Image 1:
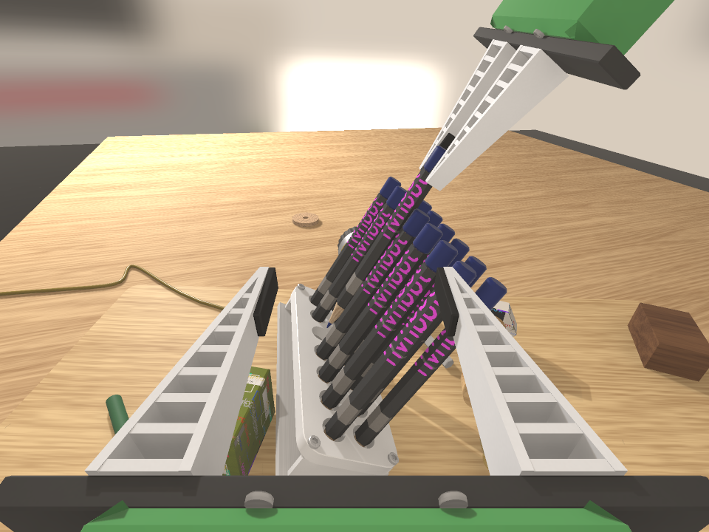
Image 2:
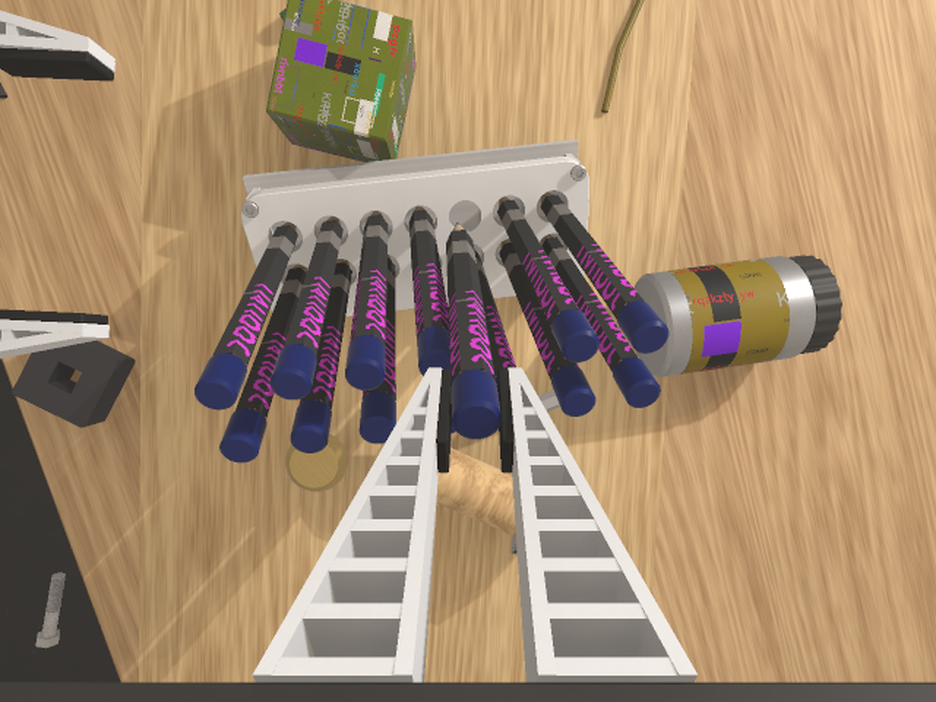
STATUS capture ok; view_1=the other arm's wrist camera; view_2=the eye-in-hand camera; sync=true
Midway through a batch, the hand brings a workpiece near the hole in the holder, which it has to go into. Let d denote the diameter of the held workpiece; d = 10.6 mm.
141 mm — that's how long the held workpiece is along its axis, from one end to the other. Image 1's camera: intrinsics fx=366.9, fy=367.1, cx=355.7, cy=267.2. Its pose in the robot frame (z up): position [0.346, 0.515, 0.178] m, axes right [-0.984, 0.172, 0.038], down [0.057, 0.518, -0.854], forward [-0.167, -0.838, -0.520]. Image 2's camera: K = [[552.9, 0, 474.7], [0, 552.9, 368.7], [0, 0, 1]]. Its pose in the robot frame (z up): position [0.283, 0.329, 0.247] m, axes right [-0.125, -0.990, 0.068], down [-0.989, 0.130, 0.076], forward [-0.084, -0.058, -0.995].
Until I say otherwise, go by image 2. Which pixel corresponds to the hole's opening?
(465, 216)

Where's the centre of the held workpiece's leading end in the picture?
(457, 223)

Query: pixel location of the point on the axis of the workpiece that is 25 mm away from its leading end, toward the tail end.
(459, 242)

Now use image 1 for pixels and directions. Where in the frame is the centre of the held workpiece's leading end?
(327, 327)

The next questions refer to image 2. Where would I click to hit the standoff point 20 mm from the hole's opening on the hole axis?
(470, 232)

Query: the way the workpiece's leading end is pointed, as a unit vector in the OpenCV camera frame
[-0.06, -0.52, 0.85]

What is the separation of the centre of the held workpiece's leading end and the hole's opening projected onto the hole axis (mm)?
9.8

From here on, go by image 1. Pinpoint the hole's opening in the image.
(320, 333)

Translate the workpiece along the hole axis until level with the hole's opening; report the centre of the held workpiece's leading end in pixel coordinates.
(320, 337)

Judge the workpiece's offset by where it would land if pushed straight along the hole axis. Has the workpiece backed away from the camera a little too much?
No

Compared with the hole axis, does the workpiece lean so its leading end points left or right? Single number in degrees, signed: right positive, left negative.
+1

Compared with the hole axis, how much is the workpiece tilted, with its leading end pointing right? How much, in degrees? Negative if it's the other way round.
+1

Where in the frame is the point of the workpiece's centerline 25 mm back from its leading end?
(343, 302)

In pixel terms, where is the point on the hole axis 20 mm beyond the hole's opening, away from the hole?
(334, 313)

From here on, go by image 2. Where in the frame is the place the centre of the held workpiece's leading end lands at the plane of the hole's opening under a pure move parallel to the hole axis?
(455, 216)

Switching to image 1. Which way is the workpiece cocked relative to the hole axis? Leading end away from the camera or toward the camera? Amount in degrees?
4 degrees away

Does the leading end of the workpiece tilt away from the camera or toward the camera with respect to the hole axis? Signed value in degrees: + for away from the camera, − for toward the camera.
+4

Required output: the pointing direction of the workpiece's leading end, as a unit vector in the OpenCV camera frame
[-0.49, 0.75, 0.44]
